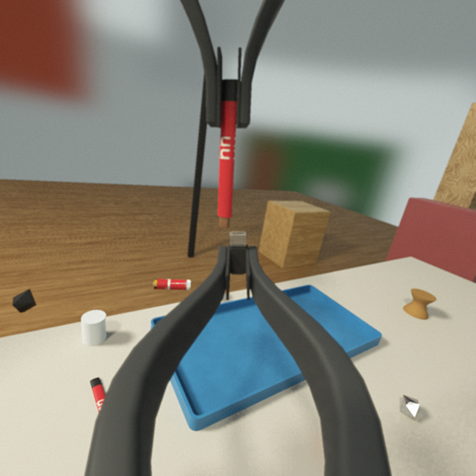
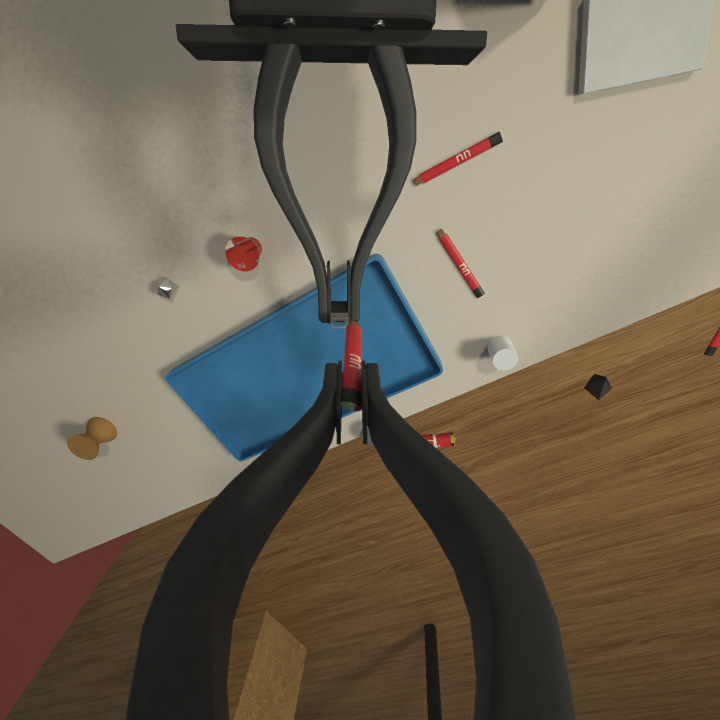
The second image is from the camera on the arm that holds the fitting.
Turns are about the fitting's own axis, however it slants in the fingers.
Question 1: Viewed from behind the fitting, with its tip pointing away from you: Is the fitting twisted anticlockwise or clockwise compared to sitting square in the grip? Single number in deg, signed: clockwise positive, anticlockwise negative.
20

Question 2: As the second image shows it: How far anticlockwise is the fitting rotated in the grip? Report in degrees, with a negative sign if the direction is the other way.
-20
